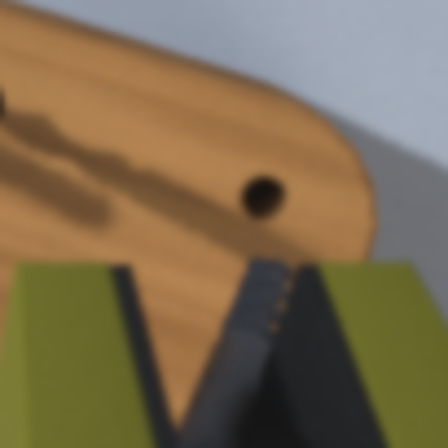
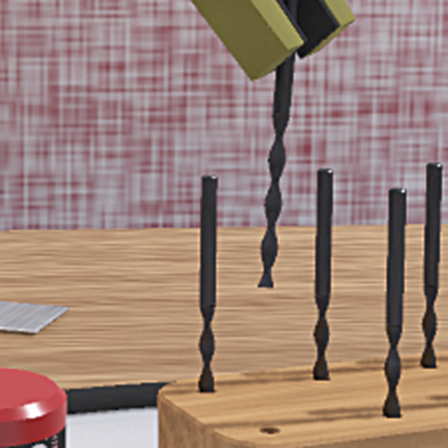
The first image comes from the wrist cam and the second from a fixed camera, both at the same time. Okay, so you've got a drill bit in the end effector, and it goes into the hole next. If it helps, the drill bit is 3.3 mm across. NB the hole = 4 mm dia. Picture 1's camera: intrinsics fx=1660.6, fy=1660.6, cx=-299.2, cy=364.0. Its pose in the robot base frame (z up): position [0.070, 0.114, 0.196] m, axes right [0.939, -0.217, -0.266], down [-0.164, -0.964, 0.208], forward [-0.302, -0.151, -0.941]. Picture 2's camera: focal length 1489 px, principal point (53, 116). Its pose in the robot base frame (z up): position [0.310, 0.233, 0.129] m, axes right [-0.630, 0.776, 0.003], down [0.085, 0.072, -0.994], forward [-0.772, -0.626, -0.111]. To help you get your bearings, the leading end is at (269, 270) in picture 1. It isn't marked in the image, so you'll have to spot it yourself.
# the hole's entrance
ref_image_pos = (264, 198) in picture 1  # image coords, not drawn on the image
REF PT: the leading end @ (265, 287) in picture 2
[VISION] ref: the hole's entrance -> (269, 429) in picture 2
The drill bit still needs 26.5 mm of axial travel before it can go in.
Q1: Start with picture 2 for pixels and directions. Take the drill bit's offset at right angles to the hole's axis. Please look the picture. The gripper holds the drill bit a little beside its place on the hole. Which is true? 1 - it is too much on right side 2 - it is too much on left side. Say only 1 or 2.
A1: 2
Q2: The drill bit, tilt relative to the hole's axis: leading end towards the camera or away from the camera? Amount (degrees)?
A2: 4° towards
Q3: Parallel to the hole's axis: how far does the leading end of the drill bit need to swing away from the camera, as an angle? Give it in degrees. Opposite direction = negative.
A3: 4
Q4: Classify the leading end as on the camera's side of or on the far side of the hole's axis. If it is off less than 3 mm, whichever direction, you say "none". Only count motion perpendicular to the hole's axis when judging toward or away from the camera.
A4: none
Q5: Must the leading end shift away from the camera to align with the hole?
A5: no
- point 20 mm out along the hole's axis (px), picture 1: (278, 227)
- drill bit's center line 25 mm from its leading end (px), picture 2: (277, 153)
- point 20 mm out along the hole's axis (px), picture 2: (271, 324)
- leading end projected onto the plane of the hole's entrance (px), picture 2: (263, 425)
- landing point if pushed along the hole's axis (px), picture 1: (252, 224)
